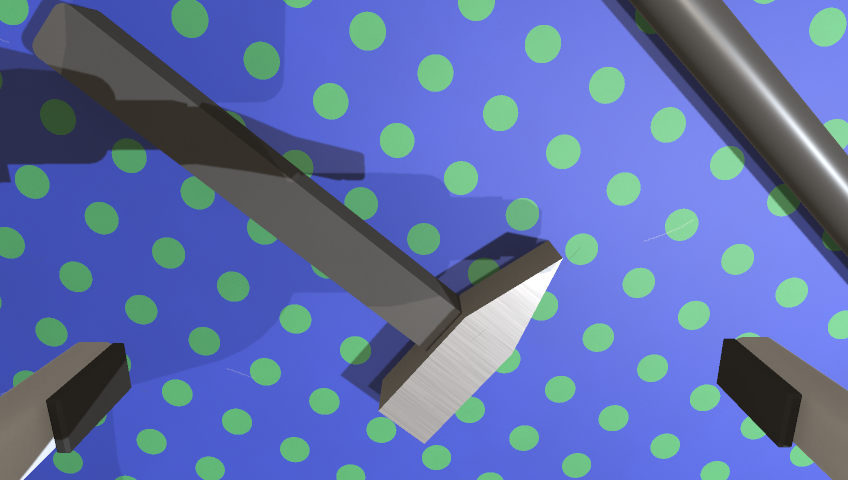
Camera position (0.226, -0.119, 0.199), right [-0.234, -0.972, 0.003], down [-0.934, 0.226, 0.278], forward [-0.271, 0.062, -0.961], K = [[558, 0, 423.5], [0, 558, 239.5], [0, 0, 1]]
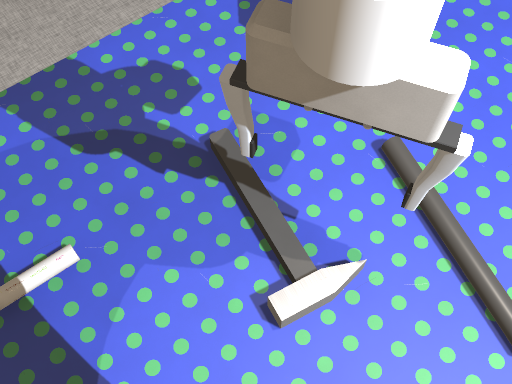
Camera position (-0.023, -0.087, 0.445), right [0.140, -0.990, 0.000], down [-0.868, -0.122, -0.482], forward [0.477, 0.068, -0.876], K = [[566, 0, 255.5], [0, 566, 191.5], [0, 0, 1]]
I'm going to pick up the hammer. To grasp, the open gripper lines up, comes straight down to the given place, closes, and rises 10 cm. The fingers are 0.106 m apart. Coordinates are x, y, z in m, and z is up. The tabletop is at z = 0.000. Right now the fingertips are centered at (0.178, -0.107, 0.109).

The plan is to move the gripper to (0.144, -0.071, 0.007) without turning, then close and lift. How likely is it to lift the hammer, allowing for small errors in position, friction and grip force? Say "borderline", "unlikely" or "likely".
unlikely

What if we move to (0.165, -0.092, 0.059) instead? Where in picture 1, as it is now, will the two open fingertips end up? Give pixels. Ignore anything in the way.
(186, 328) and (571, 325)

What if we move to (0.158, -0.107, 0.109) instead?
(169, 458) and (728, 454)
